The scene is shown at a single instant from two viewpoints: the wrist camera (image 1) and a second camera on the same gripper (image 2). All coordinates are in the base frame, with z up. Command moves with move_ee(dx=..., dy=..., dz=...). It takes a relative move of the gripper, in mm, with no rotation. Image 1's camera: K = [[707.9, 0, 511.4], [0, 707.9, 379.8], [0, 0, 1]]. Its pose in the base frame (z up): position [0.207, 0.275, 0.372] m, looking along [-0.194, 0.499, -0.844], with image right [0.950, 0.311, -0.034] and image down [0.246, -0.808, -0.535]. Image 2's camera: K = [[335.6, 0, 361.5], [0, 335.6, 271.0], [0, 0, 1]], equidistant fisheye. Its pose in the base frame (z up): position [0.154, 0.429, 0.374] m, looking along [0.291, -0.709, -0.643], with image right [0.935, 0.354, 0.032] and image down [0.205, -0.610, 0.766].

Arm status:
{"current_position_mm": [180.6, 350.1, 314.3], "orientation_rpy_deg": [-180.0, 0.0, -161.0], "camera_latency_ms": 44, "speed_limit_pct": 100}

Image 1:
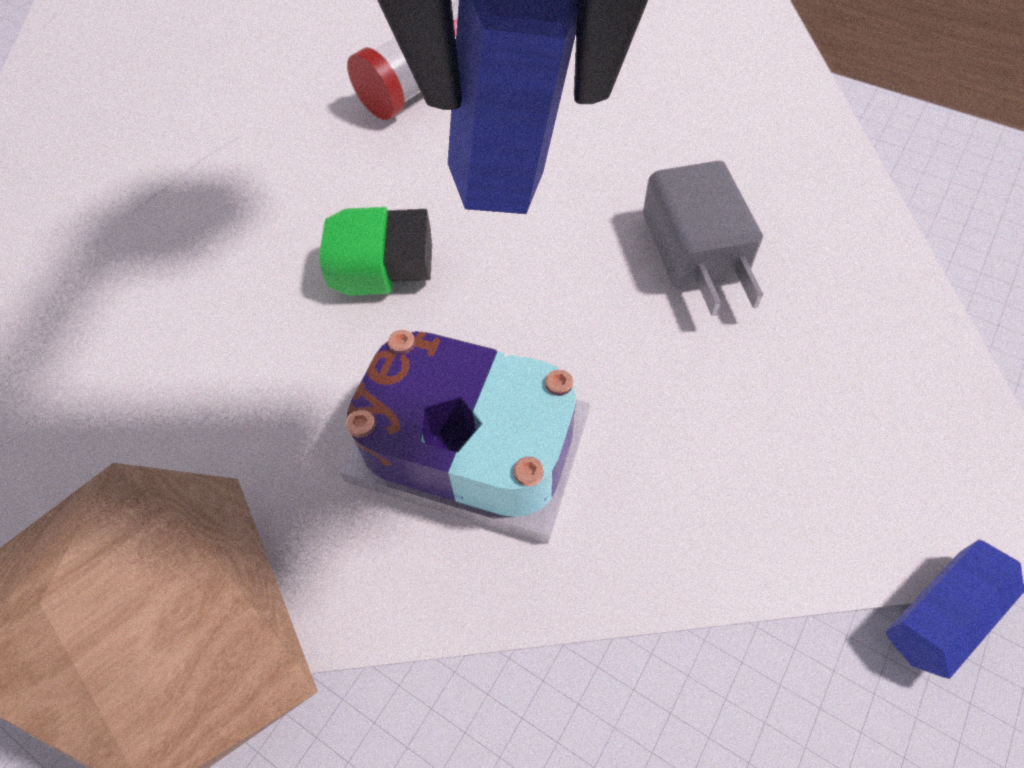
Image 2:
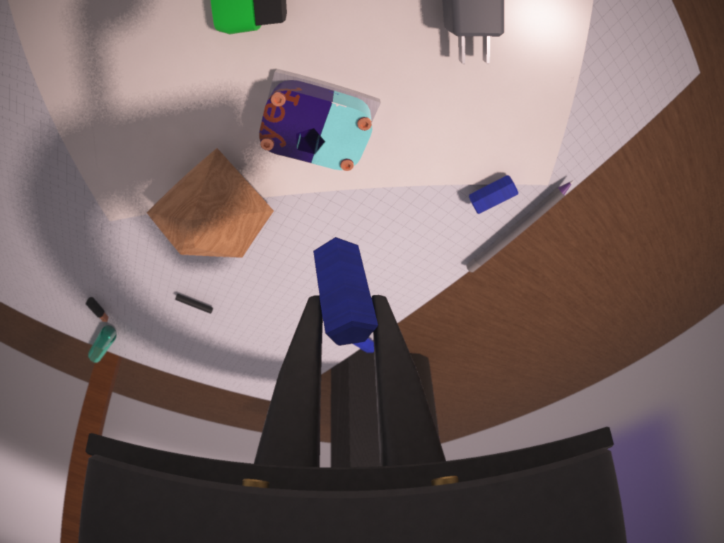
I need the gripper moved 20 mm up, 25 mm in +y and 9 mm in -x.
move_ee(dx=-9.0, dy=25.0, dz=20.0)
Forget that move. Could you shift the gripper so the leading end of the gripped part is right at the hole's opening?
move_ee(dx=-14.4, dy=-4.7, dz=-75.0)
